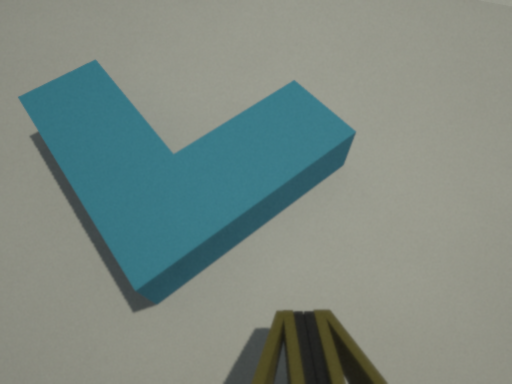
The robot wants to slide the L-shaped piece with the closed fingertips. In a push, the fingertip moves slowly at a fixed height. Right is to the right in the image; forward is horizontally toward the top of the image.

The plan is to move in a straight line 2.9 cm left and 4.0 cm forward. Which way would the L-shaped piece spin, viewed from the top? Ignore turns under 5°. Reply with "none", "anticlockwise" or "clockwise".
none
